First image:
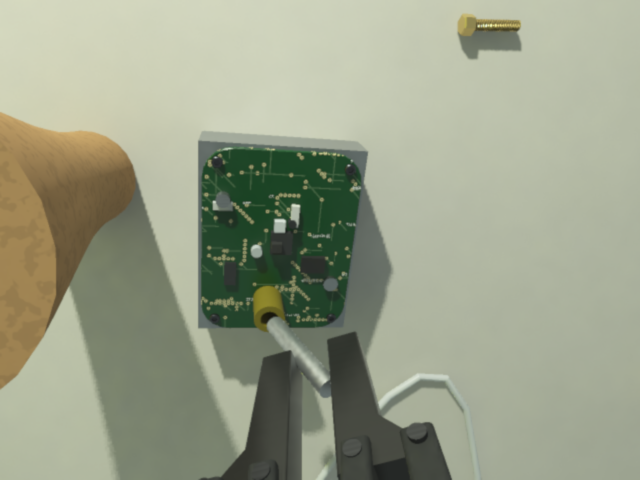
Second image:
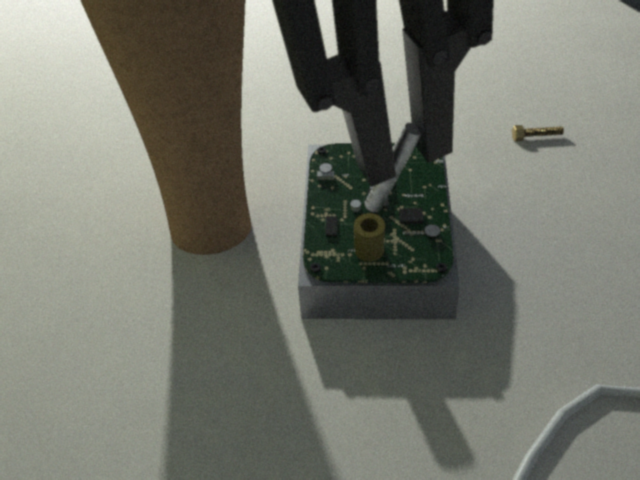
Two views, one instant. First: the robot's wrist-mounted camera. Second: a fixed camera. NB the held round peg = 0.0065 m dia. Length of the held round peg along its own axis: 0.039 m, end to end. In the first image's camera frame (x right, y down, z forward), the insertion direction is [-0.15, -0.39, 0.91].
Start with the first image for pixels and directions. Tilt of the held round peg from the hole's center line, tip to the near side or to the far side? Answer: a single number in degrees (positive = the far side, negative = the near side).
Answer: 0

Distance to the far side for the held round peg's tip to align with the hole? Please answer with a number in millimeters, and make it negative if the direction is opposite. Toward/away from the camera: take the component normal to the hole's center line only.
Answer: +3

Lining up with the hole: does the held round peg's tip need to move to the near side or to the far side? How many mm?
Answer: Far side, 3 mm
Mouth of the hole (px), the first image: (269, 319)
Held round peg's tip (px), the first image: (274, 324)
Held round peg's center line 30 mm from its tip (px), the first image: (314, 371)
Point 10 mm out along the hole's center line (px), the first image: (271, 335)
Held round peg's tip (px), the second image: (372, 205)
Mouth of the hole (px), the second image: (369, 225)
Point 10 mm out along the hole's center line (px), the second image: (369, 208)
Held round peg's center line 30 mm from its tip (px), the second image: (403, 148)
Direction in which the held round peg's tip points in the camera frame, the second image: [-0.30, 0.64, 0.71]
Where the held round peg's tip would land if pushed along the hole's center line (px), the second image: (372, 219)
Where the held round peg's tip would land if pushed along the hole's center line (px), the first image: (273, 312)
